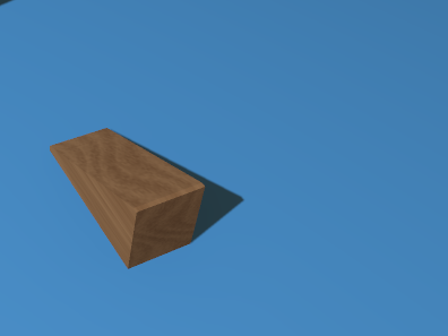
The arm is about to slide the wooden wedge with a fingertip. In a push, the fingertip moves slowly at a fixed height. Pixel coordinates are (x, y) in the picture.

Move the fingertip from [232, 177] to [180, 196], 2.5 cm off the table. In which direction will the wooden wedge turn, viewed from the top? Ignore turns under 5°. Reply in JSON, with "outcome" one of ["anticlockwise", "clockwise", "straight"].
{"outcome": "clockwise"}

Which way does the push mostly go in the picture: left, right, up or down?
left
